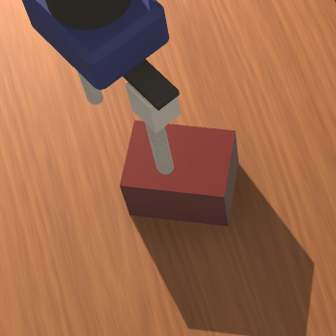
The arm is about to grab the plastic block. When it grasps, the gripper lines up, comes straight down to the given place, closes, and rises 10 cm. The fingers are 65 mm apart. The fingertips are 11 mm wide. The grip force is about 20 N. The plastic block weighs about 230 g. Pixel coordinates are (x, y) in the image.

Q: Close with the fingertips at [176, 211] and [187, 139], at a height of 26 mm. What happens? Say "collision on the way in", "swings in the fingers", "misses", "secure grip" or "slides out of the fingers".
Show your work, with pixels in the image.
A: Way in: clear.
The fingers overlap it by 26 mm from their tips.
Width at the pads: 58 mm
Once gripped, the pads press on it head-on.
Weight: about 230 g
Center of mass: [181, 173], 1 mm horizontally from the middle of where it's gripped
The pads can hold that.
Answer: secure grip
